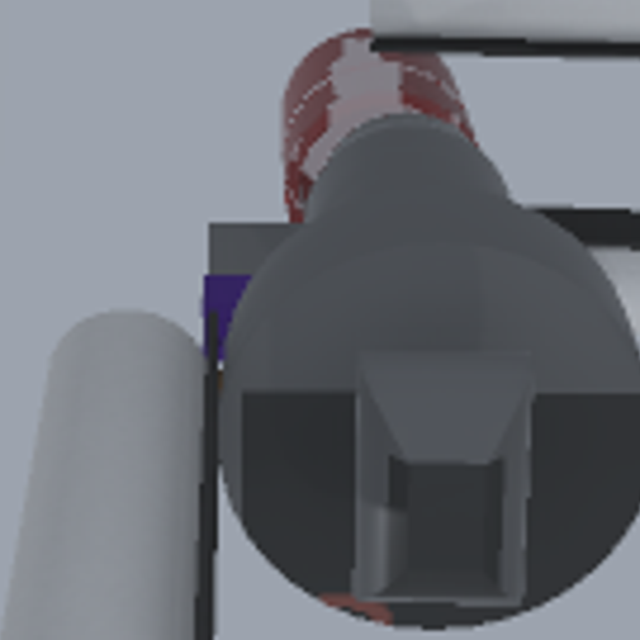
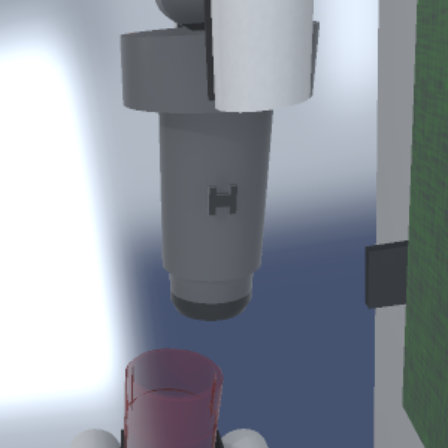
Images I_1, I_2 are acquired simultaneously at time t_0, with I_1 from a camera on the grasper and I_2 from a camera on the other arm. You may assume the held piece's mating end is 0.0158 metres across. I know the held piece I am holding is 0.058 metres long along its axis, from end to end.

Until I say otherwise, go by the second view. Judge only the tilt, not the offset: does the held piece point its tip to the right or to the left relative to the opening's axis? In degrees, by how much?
3.9° right
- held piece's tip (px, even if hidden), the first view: (403, 183)
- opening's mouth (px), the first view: (386, 190)
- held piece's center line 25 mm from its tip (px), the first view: (418, 300)
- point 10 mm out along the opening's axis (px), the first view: (393, 223)
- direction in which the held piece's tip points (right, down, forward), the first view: [0.04, -0.34, 0.94]
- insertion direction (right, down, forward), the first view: [0.01, -0.28, 0.96]
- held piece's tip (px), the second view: (210, 305)
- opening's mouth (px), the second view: (174, 372)
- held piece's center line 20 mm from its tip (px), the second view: (212, 205)
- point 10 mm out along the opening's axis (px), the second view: (177, 331)
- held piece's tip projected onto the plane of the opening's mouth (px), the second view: (202, 373)
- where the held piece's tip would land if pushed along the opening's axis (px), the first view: (392, 133)
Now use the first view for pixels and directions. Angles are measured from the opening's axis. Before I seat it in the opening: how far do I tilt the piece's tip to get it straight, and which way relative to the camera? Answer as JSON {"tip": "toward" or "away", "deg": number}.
{"tip": "away", "deg": 3.4}
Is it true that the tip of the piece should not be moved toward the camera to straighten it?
Yes
